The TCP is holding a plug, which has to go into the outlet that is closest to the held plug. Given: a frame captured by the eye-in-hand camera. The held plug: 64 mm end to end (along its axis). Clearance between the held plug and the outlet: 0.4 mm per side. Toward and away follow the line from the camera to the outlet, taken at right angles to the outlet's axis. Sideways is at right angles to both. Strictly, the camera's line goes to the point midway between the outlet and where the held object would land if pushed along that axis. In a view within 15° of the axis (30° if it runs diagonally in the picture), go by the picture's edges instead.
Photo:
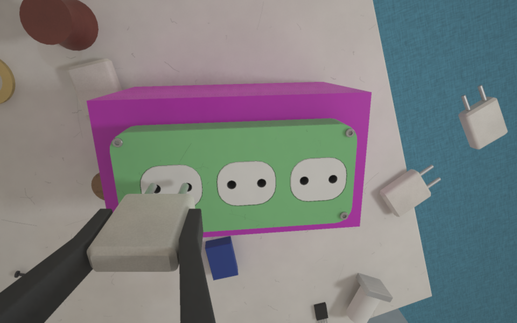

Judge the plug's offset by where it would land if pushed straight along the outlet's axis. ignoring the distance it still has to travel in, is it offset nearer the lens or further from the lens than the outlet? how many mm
nearer the lens, 3.8 mm
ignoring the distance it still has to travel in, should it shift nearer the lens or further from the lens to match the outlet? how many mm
further from the lens, 3.8 mm
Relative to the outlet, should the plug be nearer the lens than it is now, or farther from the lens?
Farther
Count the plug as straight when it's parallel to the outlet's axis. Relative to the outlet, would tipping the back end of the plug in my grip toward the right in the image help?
Yes
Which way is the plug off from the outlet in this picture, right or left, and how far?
Left, 1.8 mm
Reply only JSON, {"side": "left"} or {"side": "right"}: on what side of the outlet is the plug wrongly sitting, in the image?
{"side": "left"}
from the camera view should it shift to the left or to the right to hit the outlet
to the right
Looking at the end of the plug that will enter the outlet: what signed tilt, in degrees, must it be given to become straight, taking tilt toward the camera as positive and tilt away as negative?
-10°
